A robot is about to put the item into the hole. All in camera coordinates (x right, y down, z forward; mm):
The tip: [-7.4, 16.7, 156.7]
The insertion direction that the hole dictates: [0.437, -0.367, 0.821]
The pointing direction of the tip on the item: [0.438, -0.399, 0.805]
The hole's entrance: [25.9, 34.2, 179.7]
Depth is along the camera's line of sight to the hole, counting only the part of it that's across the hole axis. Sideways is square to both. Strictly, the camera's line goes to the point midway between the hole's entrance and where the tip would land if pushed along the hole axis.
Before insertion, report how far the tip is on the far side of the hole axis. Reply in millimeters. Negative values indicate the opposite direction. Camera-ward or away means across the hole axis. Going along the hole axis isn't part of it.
-10
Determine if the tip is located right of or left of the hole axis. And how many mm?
Left, 33 mm
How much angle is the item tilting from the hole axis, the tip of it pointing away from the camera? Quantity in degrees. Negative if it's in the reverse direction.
-1.8
